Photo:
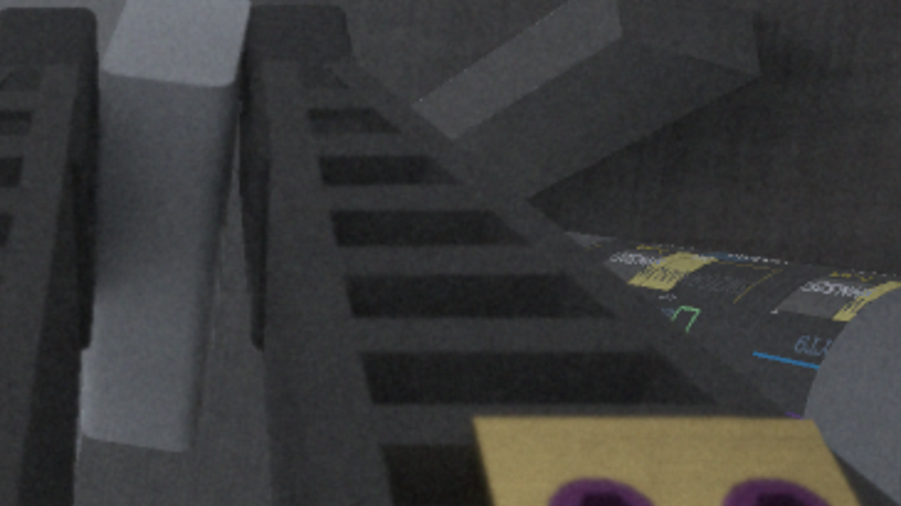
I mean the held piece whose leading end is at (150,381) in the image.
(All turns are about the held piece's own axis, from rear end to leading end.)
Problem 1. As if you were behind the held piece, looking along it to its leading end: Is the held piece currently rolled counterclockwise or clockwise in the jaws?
clockwise

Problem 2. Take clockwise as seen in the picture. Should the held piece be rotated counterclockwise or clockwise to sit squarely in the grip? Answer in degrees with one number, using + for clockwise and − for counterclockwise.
-8

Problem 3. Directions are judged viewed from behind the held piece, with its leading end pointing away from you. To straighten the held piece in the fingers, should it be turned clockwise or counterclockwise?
counterclockwise

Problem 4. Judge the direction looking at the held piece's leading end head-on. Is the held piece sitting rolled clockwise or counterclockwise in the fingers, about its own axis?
counterclockwise
